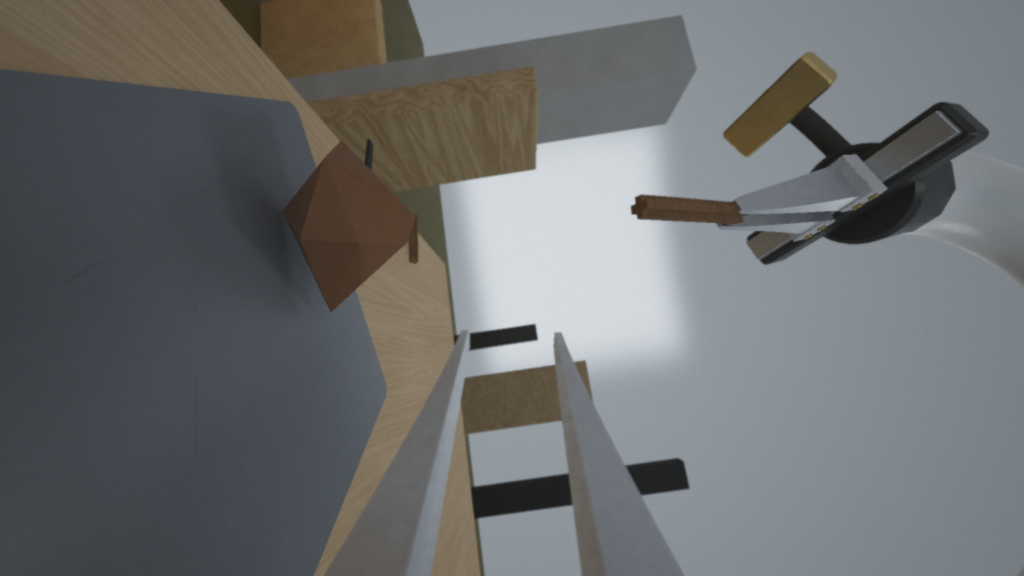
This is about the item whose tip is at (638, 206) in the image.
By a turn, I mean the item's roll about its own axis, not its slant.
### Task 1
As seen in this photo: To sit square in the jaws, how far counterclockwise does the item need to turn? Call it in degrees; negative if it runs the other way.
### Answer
+23

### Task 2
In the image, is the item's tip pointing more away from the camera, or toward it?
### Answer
toward
